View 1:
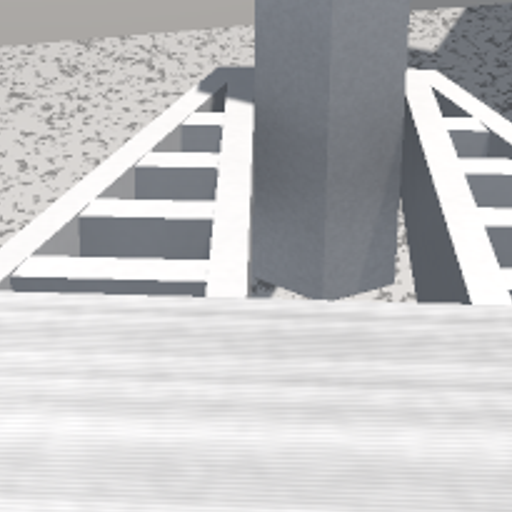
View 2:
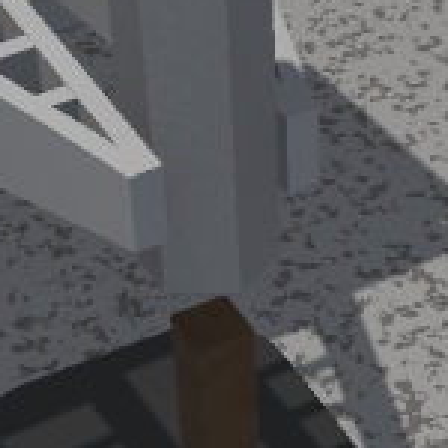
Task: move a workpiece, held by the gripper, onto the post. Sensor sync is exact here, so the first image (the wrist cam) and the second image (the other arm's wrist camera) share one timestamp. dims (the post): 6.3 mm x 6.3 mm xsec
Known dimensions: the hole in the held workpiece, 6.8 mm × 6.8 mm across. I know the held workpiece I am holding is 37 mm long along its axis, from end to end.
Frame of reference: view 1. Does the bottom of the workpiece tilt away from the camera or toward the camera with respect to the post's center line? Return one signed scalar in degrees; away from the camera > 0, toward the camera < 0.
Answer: 0
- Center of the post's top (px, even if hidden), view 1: [321, 341]
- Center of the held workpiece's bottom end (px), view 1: [323, 260]
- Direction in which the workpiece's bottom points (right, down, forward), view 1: [0.01, 0.94, 0.34]
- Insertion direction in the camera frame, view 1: [0.01, 0.94, 0.33]
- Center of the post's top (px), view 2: [211, 323]
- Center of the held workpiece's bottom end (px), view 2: [207, 255]
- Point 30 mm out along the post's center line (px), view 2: [195, 64]
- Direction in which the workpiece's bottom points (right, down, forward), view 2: [0.04, 0.74, 0.67]
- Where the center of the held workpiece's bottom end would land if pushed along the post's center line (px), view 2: [211, 321]
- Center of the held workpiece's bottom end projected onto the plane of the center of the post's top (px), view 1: [320, 342]
